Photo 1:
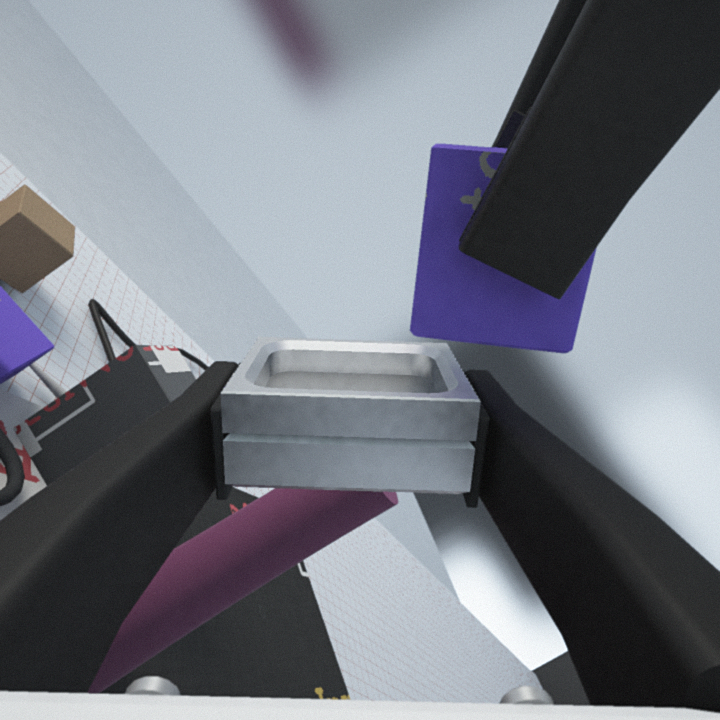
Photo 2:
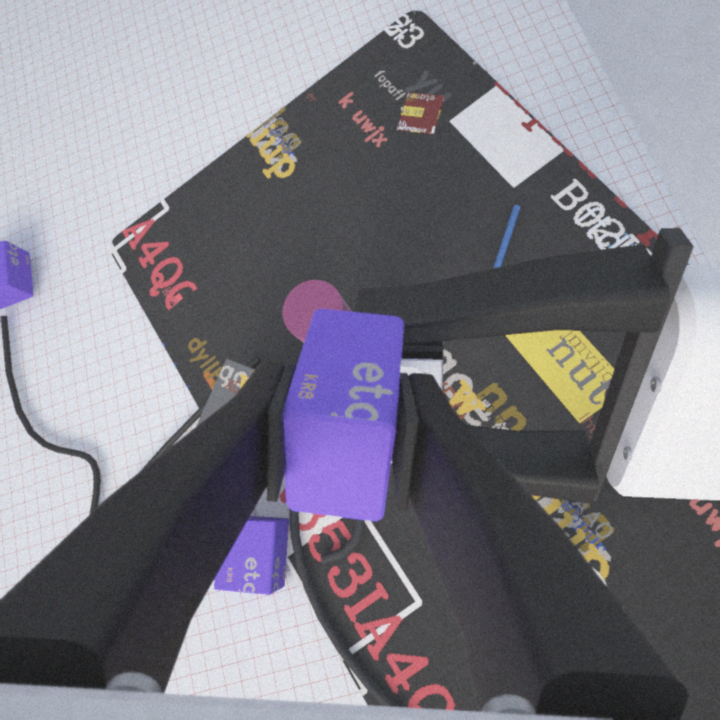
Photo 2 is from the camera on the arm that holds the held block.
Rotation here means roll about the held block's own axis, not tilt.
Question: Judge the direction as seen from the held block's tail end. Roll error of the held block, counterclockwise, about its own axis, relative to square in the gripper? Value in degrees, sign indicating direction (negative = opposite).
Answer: 1.2
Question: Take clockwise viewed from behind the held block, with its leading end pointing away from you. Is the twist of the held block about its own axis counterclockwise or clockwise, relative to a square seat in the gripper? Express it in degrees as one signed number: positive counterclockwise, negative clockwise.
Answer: 1.2
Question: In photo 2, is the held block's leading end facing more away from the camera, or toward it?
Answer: Away
